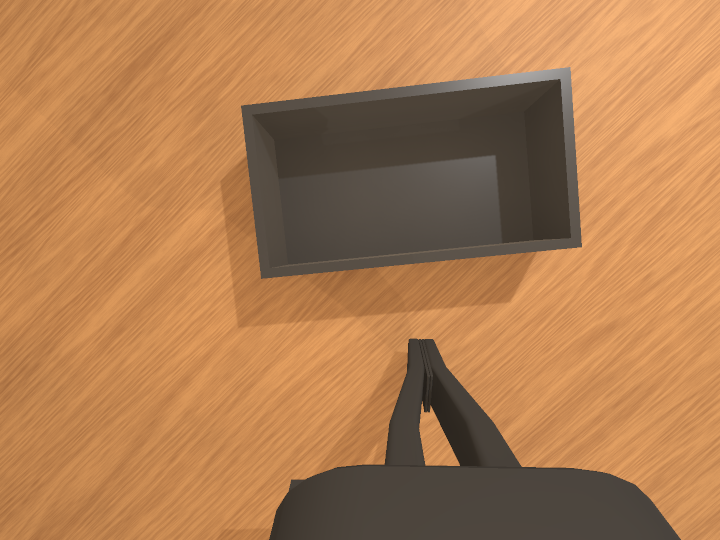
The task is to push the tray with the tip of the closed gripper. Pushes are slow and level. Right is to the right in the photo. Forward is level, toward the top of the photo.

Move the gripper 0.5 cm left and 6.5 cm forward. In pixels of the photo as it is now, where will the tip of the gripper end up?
(410, 220)

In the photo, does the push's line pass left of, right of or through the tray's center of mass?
Through it

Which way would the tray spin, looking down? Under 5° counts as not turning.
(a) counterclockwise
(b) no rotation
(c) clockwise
b

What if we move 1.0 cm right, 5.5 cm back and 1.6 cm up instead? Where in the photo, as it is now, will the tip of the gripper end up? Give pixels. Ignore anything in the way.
(446, 488)

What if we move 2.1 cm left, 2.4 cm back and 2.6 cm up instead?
(377, 430)
